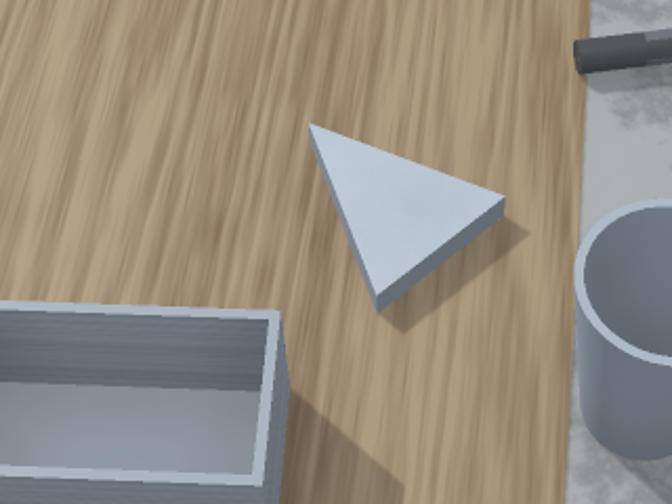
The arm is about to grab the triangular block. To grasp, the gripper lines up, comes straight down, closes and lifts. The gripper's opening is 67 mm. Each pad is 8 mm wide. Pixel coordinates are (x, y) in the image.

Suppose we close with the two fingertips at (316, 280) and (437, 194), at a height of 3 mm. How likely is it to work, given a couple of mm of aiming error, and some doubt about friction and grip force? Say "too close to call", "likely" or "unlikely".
unlikely
